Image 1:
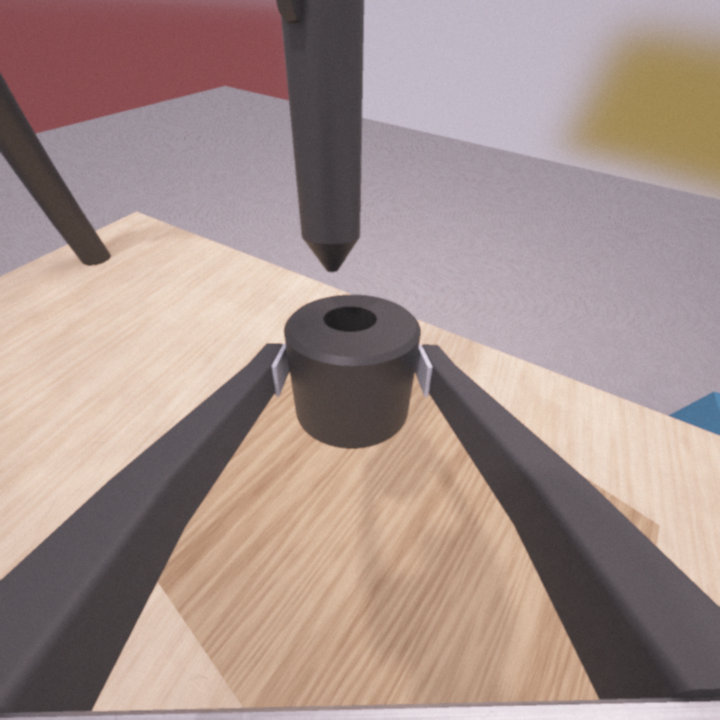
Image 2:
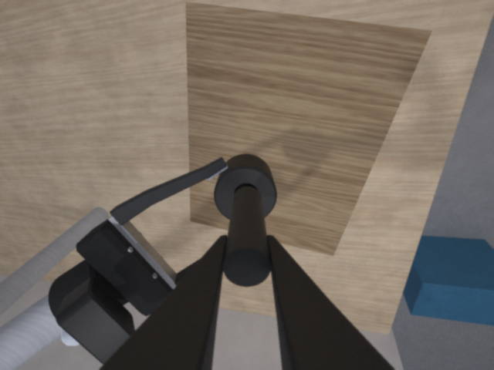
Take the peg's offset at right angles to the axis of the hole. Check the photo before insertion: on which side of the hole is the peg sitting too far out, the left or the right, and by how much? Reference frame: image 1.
The left, 7.0 mm

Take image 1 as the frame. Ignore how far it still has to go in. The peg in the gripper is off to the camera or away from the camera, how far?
Away from the camera, 6.0 mm.

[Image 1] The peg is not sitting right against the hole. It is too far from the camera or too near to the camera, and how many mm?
Too far from the camera, by 6.0 mm.

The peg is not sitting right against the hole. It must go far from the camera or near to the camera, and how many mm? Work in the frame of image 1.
Near to the camera, by 6.0 mm.
